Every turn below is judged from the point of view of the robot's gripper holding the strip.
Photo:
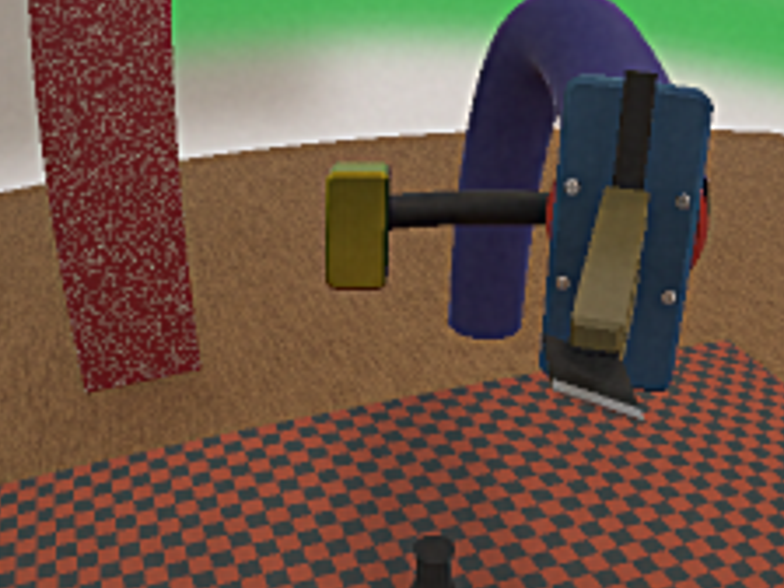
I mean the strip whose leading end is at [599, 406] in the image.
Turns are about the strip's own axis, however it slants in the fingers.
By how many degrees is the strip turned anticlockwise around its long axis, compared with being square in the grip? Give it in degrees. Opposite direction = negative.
+18

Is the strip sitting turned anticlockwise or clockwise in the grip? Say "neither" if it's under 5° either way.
Anticlockwise
